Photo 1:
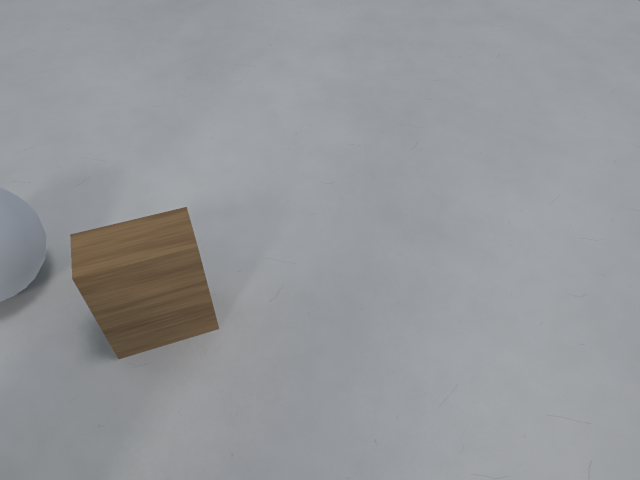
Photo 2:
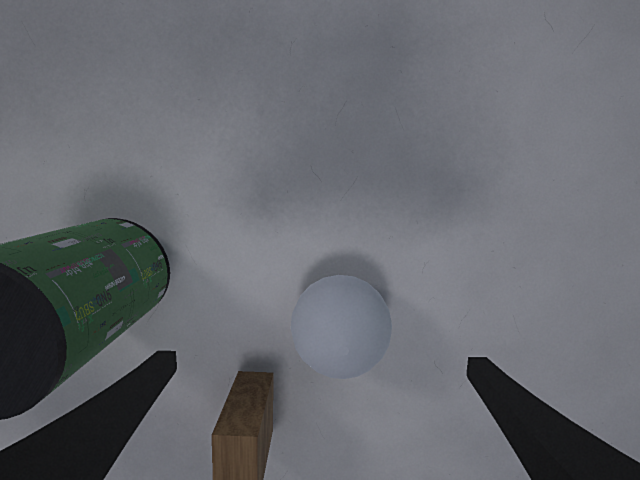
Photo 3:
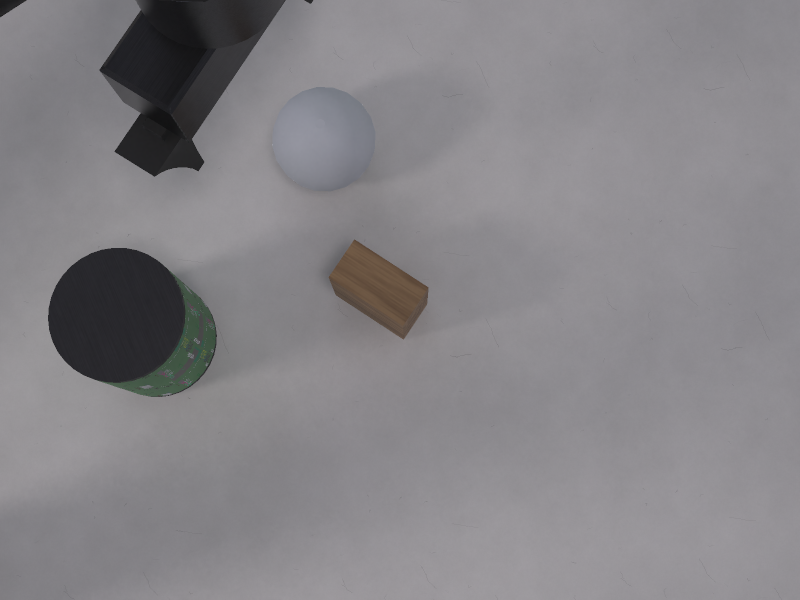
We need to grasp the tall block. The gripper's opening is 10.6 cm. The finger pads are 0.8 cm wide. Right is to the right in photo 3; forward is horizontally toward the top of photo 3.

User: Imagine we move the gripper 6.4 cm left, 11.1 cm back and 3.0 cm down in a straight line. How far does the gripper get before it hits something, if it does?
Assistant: About 7.5 cm
